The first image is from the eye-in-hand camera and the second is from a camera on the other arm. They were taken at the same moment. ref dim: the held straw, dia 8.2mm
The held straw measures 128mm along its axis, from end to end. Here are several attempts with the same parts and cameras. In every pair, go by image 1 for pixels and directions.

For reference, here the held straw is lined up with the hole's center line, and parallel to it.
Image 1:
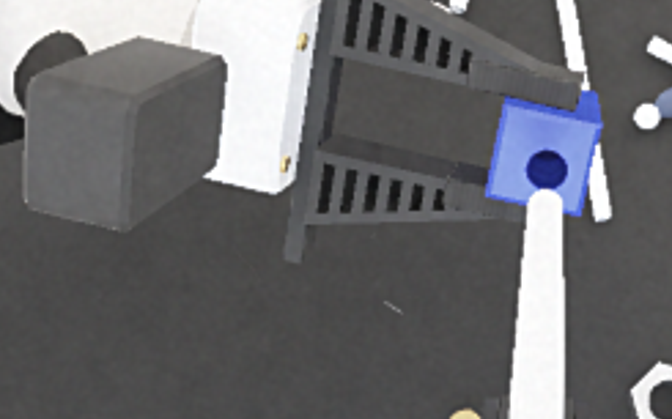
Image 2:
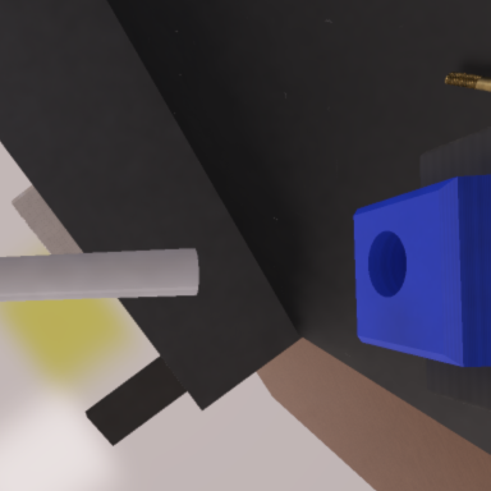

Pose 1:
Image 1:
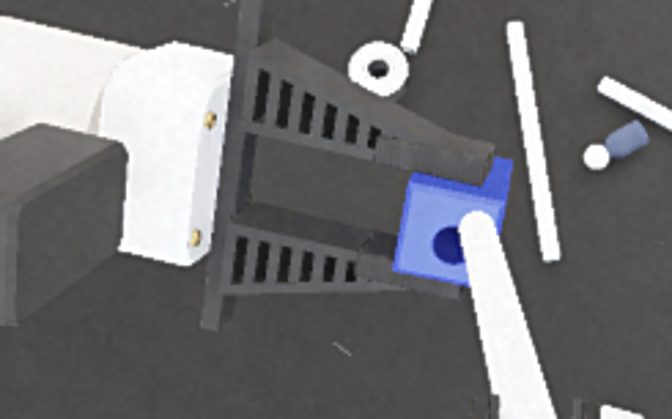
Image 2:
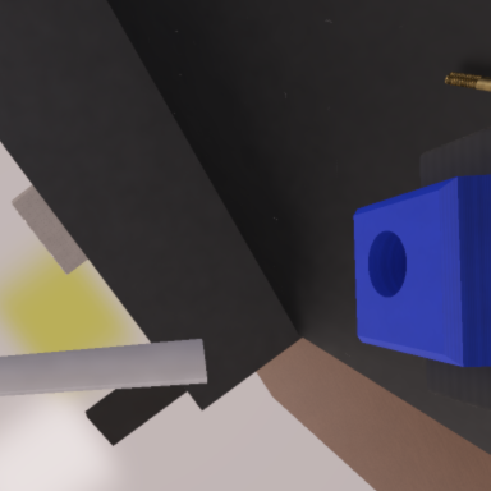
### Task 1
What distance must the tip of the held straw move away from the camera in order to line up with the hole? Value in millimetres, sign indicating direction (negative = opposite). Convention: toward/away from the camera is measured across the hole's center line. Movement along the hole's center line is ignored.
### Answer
16.9
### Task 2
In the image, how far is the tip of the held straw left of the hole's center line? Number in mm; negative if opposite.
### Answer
-4.9
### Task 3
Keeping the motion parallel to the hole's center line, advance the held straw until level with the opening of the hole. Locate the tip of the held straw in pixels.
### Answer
(485, 192)

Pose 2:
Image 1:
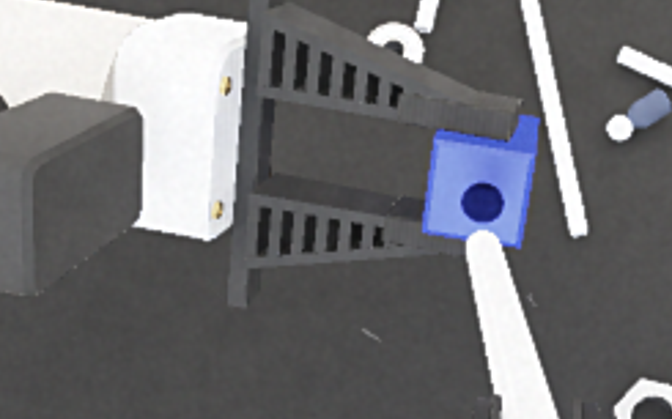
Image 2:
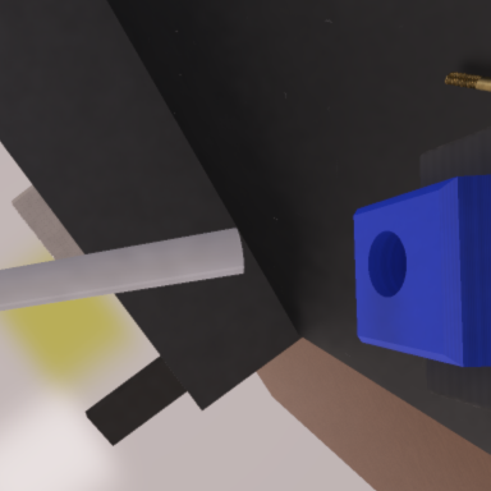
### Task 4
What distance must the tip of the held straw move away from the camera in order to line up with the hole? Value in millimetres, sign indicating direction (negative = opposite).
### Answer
-3.4
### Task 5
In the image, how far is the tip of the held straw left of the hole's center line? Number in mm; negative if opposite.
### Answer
-2.4
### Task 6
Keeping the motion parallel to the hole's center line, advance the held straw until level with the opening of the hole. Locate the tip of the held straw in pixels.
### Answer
(489, 216)

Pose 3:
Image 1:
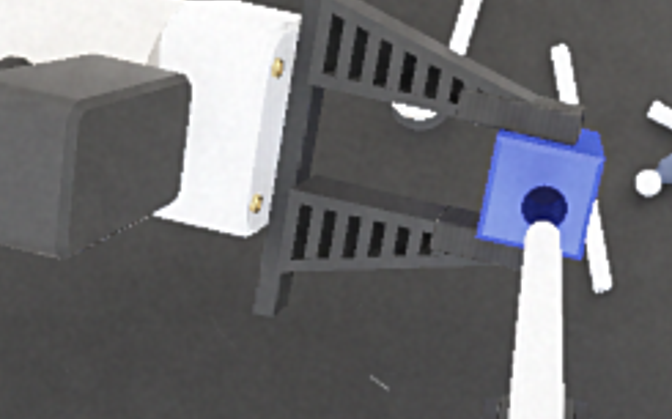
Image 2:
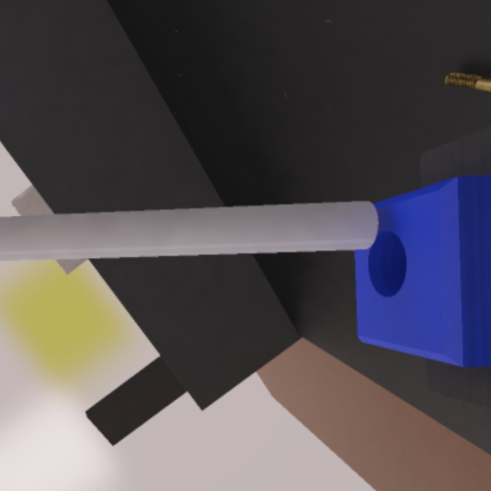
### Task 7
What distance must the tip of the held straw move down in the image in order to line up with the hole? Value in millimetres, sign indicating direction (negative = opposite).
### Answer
-6.9
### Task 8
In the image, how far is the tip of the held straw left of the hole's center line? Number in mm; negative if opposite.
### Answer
0.4
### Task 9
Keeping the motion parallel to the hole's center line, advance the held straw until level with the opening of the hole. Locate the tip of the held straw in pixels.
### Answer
(543, 236)

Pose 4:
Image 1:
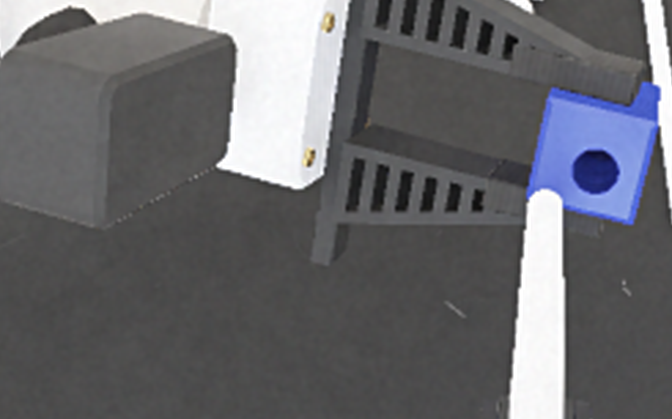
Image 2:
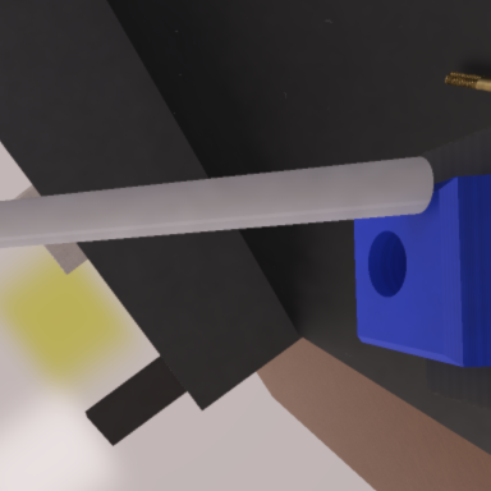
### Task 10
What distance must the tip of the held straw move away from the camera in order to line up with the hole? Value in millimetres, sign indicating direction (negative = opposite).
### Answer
-11.8
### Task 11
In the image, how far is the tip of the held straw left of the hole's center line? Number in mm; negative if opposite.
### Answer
8.9
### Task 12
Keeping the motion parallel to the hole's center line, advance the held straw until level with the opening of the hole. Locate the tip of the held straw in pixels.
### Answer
(545, 205)
